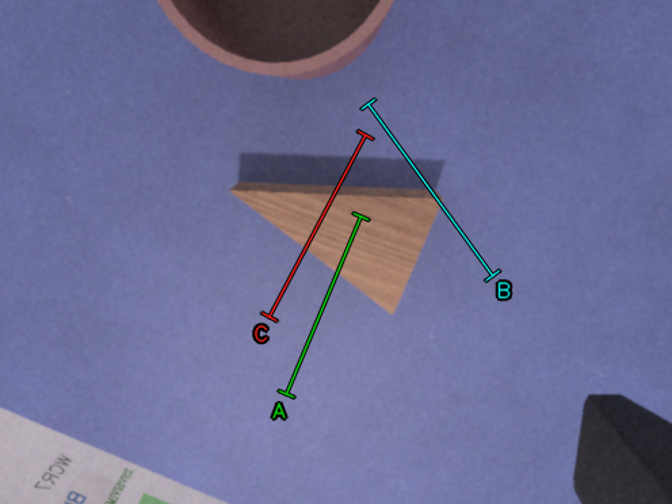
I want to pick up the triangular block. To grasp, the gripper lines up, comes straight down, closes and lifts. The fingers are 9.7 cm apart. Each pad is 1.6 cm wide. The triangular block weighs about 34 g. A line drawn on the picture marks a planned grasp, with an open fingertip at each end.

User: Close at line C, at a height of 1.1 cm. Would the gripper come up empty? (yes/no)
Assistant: no
